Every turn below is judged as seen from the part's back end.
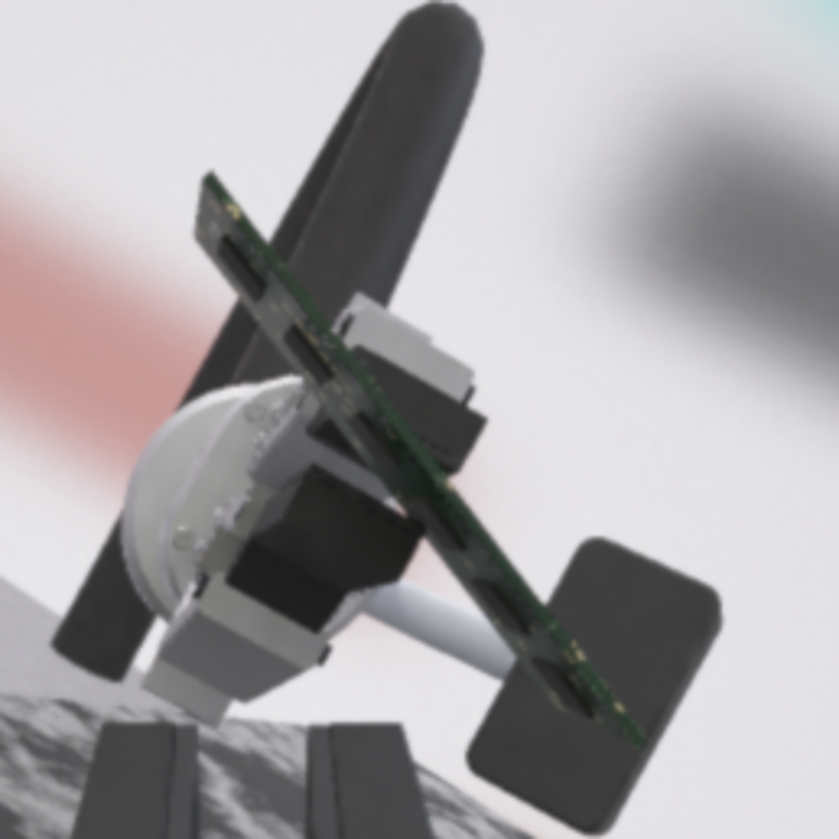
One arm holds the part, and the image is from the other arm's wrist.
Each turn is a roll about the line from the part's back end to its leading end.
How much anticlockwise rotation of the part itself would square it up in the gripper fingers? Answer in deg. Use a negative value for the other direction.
-22.4
